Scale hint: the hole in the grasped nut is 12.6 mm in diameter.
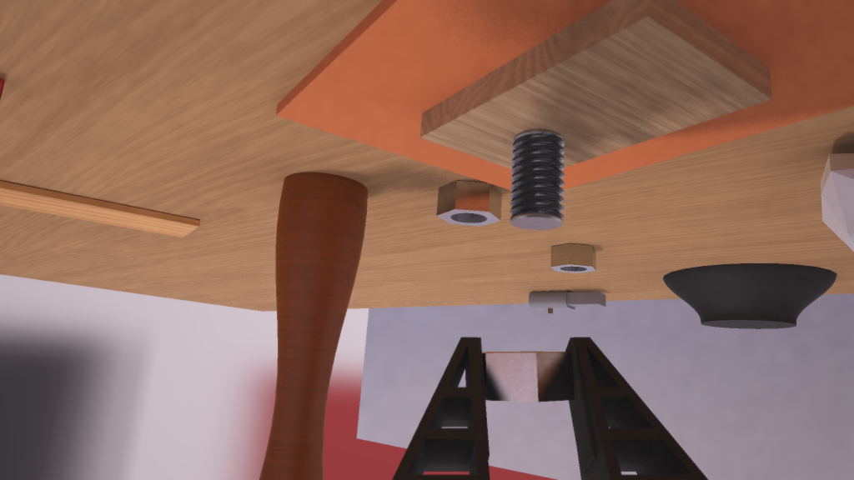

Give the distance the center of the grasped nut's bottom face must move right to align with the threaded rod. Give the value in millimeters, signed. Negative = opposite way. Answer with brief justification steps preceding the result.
Leading end at (522, 352), threaded rod at (536, 223)
Gap along the axis ≈ 27.4 mm
Pushed straight on, it lands at (526, 236)
Its miss has a component of 9.4 px left
Scale that way ≈ 4.44 px/mm
Offset = 9.4 / 4.44 = 2.1 mm
Final answer: 2.1
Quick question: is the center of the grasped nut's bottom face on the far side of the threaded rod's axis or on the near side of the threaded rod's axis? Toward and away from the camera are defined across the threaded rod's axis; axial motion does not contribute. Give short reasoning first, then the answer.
Leading end at (522, 352), threaded rod at (536, 223)
Gap along the axis ≈ 27.4 mm
Pushed straight on, it lands at (526, 236)
Its miss has a component of 12.6 px to the far side
Scale that way ≈ 1.1 px/mm
Offset = 12.6 / 1.1 = 11.5 mm
Final answer: far side
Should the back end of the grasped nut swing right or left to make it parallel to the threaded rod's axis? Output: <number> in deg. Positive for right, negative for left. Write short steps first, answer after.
Leading end at (522, 352)
10 mm back along its center line: (524, 397)
If it were straight, that would be at (521, 397)
The difference has a component of 3.1 px right
At about 4.54 px/mm, that's 3.1 / 4.54 = 0.7 mm
Its back end leans asin(0.7 / 10) = 4° that way, so its leading end points left
Final answer: -4
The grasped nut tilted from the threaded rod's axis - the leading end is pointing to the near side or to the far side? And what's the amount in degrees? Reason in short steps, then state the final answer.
If it were straight, the grasped nut would be seen about 88° from end-on
It's seen about 89° from end-on
Its back end leans 89 - 88 = 1° to the far side, so its leading end points to the near side
Final answer: near side, 1°
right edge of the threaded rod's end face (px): (563, 224)
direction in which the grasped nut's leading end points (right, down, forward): [0.00, -0.98, 0.22]
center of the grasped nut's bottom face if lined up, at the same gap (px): (532, 350)
